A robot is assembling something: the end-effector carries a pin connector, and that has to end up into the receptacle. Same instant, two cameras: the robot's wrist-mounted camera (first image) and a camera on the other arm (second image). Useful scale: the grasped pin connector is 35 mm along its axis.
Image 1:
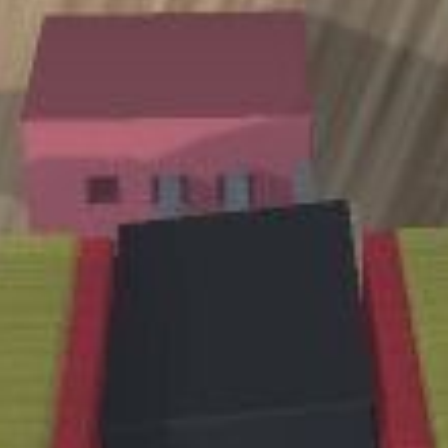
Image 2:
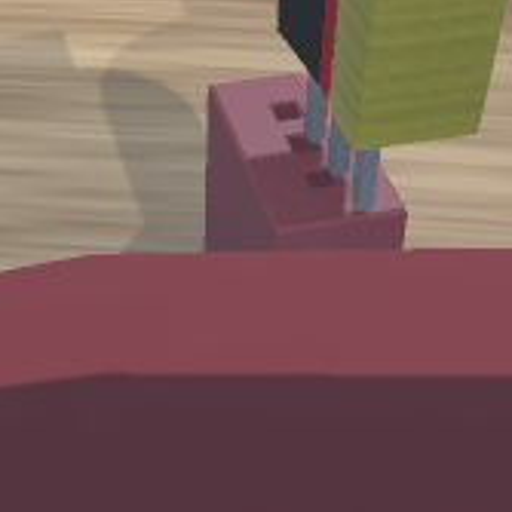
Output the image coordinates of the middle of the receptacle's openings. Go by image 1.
[169, 191]

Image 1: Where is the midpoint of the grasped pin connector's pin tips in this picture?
[236, 177]

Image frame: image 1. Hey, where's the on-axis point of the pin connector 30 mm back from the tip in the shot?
[240, 410]

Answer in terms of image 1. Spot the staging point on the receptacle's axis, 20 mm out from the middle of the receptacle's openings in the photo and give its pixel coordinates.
[161, 335]

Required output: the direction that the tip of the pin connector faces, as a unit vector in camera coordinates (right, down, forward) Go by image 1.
[0.00, -0.51, 0.86]

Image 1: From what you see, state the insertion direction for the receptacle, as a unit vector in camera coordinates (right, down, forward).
[0.00, -0.51, 0.86]

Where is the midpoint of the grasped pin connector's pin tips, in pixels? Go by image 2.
[337, 169]

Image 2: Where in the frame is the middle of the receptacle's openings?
[303, 142]

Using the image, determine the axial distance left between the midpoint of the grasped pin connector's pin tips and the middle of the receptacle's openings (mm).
0.7 mm

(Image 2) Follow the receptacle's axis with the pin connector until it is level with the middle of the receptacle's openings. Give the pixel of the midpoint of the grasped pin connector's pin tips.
[336, 175]

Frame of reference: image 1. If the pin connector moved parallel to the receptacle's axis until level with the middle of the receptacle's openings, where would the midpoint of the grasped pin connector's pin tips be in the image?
[236, 173]

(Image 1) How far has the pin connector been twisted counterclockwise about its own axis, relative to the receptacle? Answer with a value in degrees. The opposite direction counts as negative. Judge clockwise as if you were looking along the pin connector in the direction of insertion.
6.0

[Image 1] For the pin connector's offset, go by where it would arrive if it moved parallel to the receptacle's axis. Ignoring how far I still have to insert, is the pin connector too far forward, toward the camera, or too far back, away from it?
It's too far forward.

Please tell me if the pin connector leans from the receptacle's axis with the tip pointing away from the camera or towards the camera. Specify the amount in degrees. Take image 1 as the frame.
away, 0.2°

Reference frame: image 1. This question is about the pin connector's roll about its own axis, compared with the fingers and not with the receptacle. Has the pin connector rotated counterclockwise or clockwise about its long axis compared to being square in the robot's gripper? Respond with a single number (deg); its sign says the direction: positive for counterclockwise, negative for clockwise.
6.0
